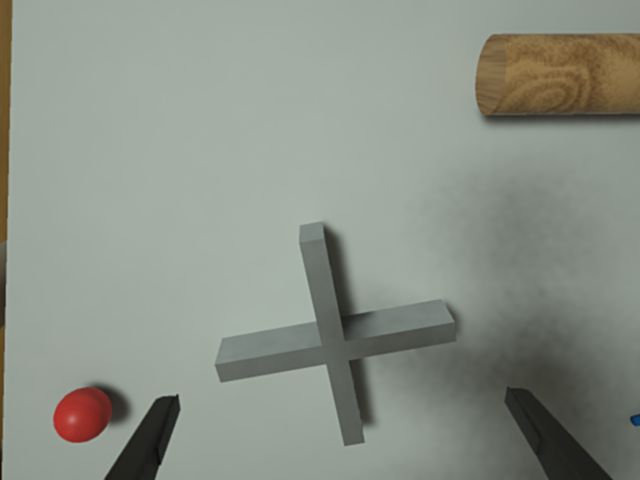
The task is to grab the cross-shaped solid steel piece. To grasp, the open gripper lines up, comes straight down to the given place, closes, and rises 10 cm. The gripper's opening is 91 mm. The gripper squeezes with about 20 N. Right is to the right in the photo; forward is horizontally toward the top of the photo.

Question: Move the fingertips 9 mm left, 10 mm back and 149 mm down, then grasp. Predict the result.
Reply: It swings in the fingers, since they grip too far from its center of mass.
